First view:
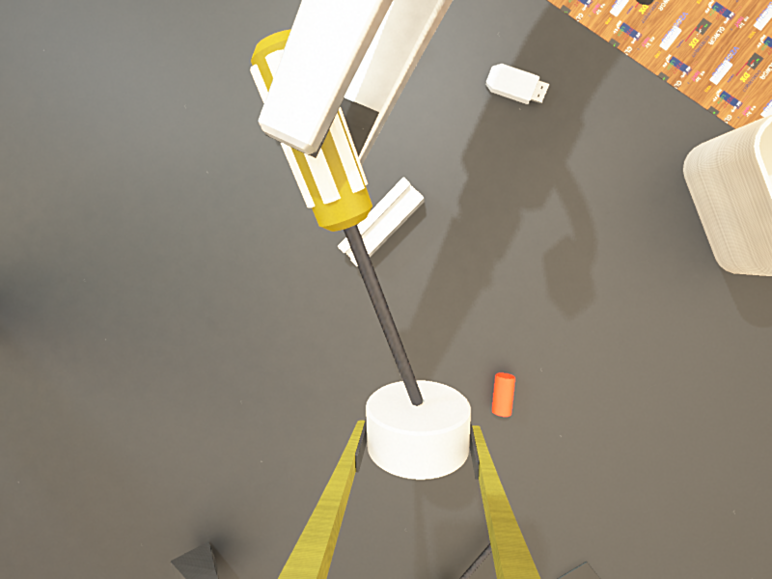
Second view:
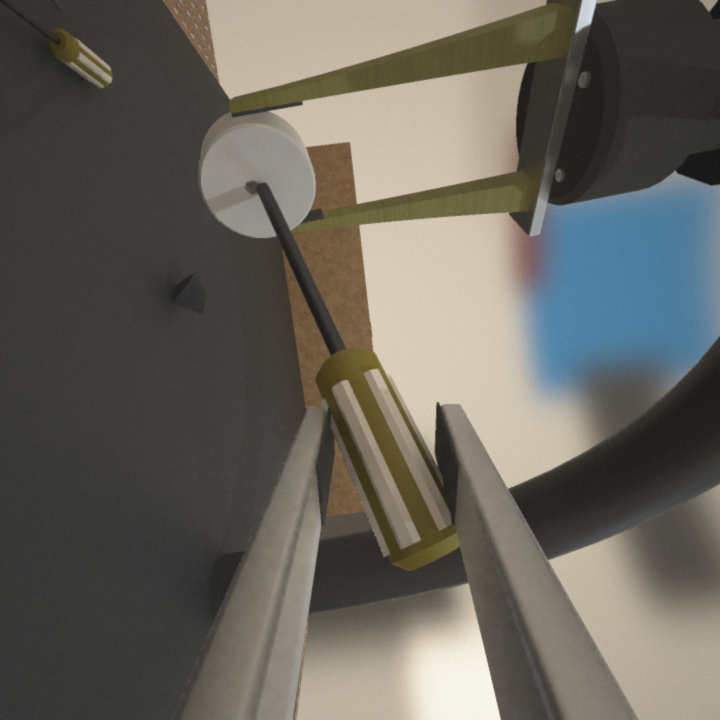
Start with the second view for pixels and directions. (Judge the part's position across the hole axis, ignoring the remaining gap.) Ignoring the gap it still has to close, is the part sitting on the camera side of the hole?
Yes
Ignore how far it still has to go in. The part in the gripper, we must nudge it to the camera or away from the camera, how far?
Away from the camera, 0.6 mm.
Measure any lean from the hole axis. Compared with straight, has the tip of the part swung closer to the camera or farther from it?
closer
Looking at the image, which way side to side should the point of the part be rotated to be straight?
Right
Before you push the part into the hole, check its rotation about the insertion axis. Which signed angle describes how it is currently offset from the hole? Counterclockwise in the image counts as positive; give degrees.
-8°
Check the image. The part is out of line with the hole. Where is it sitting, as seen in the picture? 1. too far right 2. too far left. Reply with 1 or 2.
1
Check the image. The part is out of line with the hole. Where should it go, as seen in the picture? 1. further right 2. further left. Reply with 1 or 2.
2
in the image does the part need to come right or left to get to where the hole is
left
